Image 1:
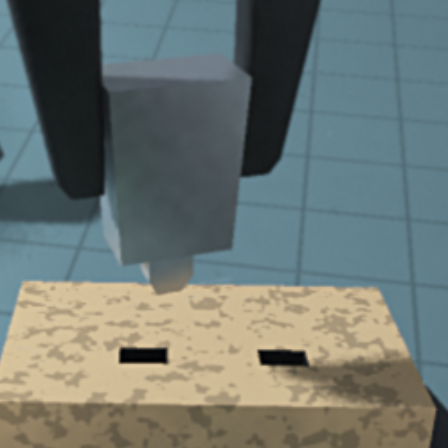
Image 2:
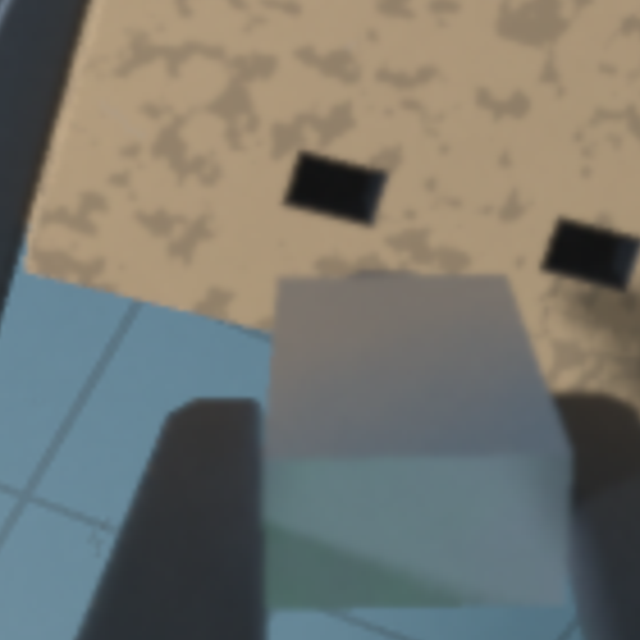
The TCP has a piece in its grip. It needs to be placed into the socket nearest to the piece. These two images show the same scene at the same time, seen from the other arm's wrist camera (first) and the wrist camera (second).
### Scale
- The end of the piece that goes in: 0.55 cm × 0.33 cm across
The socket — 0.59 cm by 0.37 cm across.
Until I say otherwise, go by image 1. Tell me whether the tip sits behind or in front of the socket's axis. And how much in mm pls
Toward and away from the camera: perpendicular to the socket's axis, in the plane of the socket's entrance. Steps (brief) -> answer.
Image 1: tip at (166, 289), socket at (143, 355)
Image 2: tip at (384, 283), socket at (335, 189)
Let g be the gap along the axis, d the offset away from image 1's camera, and s the offset to the right in image 1
s ≈ 2.7 mm
In image 1 it looks 8.1 mm out along the axis: 0.86 g + 0.51 d - 0.01 s = 8.1
In image 2 it looks 6.3 mm out along the axis: 0.38 g - 0.8 d + 0.46 s = 6.3
Solving: g = 10.3 mm, d = -1.4 mm
Answer: 1.4 mm in front
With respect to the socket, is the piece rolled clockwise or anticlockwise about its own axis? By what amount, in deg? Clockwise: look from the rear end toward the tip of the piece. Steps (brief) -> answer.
Across its tip, its midline runs from (154, 291) to (178, 287)
Matched to the socket, that would run from (154, 289) to (179, 289)
So it's rolled about 17° anticlockwise
Answer: 17° anticlockwise
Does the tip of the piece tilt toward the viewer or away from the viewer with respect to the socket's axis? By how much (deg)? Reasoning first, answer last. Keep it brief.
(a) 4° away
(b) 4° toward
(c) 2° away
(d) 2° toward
If it were straight, the piece would be seen about 63° from end-on
It's seen about 59° from end-on
Its rear end leans 63 - 59 = 4° toward the viewer, so its tip points away from the viewer
Answer: a
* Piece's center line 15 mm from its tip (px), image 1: (167, 176)
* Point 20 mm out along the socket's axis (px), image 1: (146, 210)
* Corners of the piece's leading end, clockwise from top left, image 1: (152, 287), (176, 283), (181, 291), (157, 295)
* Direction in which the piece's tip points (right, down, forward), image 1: [0.00, 0.87, 0.49]
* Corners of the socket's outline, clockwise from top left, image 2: (300, 151), (387, 174), (370, 225), (284, 203)
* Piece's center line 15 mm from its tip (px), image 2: (400, 408)
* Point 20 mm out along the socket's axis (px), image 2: (365, 318)
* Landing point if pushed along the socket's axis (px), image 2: (368, 219)
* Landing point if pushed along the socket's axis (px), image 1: (164, 361)
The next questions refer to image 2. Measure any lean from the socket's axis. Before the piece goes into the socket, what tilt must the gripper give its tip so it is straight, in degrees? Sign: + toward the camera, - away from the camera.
-3°
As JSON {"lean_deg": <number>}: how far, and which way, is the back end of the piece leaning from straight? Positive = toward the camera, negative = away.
{"lean_deg": -3}
